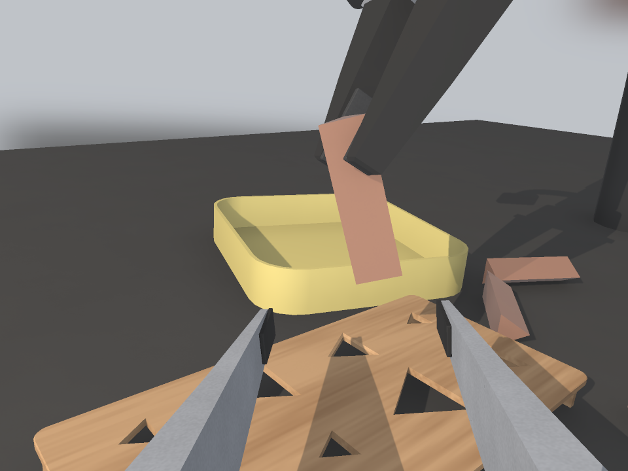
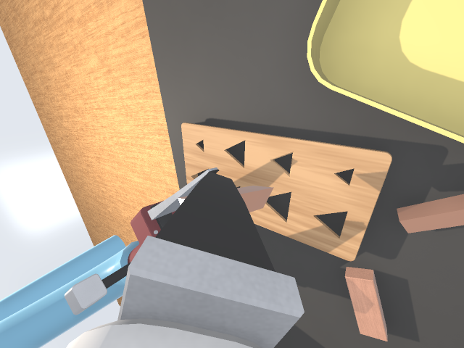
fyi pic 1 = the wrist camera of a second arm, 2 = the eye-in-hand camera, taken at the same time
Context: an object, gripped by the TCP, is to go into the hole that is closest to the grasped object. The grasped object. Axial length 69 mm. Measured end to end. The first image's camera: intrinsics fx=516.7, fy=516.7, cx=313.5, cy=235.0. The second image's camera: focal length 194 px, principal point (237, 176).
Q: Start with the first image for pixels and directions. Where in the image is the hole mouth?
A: (349, 347)
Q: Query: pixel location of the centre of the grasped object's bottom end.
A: (378, 275)
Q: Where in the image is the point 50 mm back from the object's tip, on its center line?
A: (353, 163)
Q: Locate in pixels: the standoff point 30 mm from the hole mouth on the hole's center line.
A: (355, 290)
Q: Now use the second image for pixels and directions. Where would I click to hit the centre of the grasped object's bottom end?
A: (262, 193)
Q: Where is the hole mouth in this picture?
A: (284, 162)
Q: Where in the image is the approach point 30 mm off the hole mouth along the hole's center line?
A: (271, 173)
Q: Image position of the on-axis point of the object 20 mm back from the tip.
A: (246, 197)
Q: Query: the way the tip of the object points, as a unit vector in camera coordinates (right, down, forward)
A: [0.67, -0.07, 0.74]
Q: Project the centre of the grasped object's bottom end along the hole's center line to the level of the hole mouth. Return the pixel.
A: (282, 175)
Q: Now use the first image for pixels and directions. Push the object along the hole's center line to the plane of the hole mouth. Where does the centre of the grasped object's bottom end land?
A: (368, 360)
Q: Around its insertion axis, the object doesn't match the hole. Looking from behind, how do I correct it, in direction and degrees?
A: Counter-clockwise by 16°
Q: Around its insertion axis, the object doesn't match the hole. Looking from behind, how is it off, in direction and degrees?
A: Clockwise by 16°
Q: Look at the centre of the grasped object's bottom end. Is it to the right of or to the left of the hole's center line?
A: right
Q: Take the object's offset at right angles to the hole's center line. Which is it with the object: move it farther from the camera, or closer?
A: Move it farther from the camera, 9 mm.
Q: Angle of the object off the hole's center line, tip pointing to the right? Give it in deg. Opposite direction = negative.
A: 18
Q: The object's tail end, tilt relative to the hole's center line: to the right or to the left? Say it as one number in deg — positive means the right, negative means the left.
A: -18
